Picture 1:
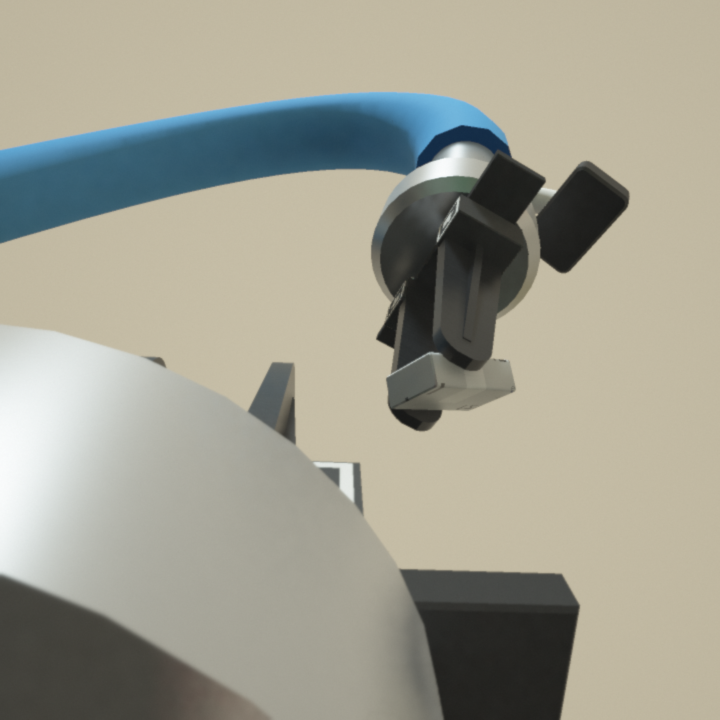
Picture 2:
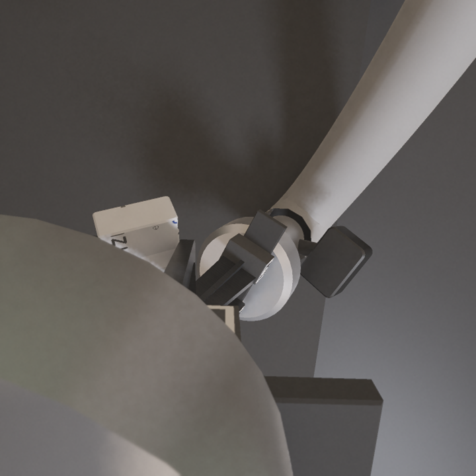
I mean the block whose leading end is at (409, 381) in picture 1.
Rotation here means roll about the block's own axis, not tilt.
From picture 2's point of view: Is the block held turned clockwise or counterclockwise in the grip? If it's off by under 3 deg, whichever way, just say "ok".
counterclockwise
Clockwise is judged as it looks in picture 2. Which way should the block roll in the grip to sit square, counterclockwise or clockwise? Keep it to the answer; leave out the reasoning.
clockwise
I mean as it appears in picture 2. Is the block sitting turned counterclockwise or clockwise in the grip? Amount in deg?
counterclockwise, 23 deg
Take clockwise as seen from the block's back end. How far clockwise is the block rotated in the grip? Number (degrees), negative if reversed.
-23
